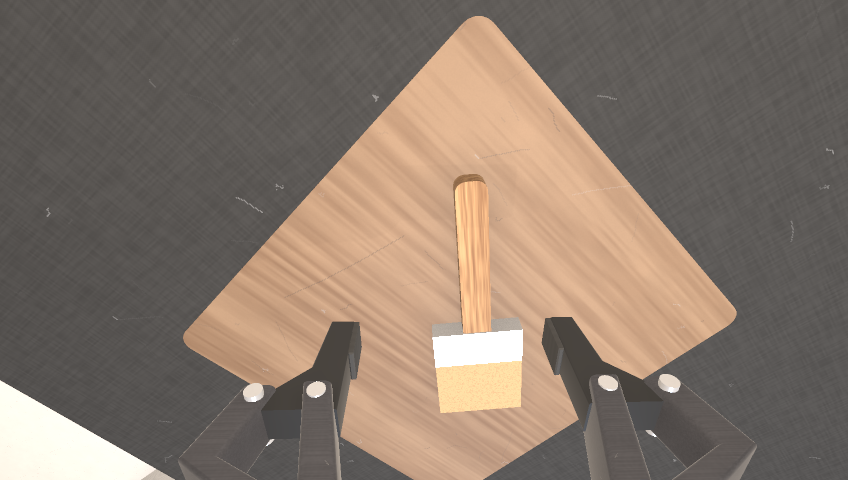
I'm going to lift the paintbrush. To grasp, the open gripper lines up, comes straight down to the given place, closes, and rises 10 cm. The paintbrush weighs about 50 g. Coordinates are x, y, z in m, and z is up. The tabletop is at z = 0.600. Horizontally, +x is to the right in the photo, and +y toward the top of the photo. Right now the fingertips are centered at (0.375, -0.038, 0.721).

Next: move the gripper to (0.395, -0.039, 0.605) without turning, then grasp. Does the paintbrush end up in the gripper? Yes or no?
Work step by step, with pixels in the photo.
Open fingertips: (420, 198) and (521, 196)
Their height above the table: 0.005 m
Way in: clear.
The fingers overlap it by 0.007 m from their tips.
Width at the pads: 0.018 m
Once gripped, the pads press on it head-on.
Weight: about 50 g
Center of mass: (476, 332), 0.095 m horizontally from the middle of where it's gripped
The pads can hold that.
Answer: Yes
